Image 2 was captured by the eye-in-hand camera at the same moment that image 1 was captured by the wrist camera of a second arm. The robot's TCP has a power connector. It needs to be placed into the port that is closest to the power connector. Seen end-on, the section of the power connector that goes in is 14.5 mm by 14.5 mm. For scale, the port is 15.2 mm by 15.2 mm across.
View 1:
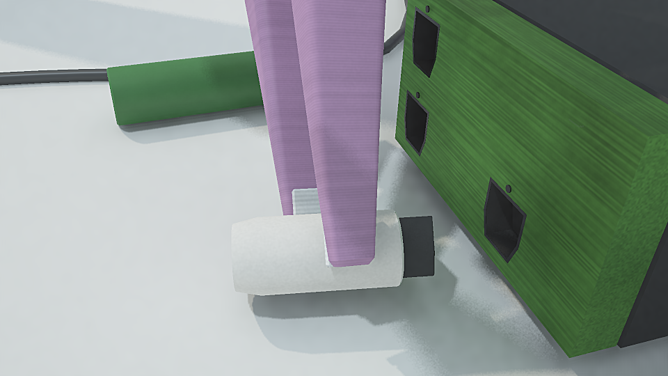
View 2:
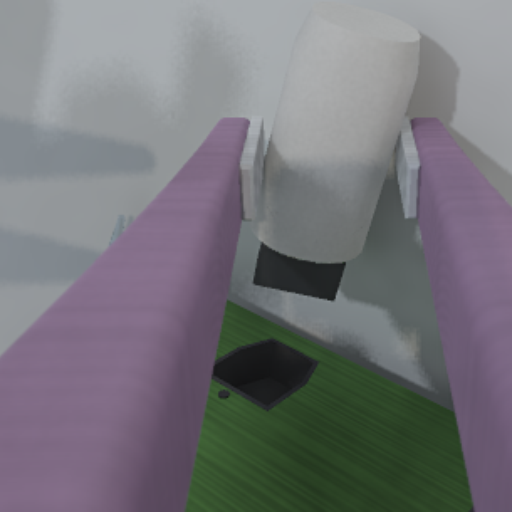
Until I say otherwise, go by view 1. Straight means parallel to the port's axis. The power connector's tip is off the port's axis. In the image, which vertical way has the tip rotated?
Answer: Down
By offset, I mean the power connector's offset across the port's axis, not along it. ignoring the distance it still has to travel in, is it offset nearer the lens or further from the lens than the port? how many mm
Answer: further from the lens, 4.5 mm
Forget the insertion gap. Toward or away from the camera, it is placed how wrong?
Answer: Too far away from the camera
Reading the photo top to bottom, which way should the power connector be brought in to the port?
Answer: Toward the top
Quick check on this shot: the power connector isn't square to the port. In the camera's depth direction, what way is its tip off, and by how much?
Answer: Toward the camera, 10°
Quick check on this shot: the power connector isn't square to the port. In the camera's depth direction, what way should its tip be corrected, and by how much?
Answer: Away from the camera, 10°
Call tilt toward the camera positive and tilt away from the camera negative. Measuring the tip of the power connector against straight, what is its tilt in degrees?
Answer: +10°
